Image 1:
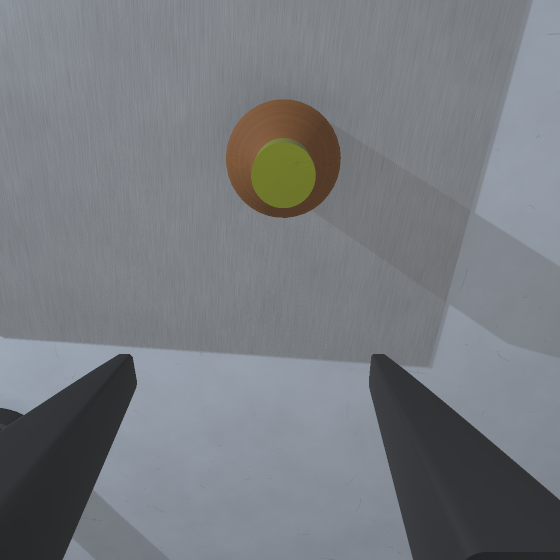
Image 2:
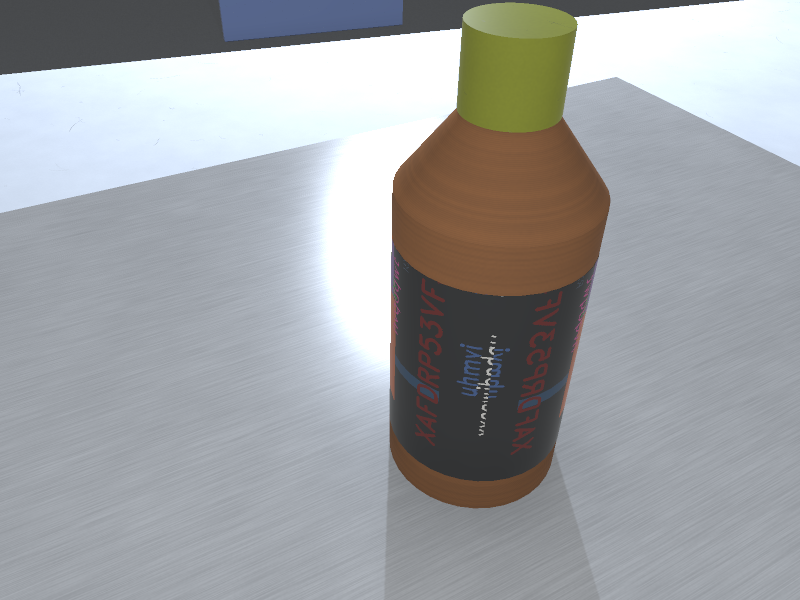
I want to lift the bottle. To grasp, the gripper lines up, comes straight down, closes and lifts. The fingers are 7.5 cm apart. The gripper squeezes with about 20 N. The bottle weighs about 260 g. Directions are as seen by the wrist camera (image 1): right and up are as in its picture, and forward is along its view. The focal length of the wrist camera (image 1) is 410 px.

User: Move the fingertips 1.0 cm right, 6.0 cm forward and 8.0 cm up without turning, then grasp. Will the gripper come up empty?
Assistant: No

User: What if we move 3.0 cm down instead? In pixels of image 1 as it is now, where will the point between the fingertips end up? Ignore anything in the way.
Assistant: (252, 462)

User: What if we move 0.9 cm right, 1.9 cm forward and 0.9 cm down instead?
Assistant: (281, 382)

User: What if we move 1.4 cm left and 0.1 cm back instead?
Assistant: (208, 370)

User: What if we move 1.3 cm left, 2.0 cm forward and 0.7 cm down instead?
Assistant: (220, 375)
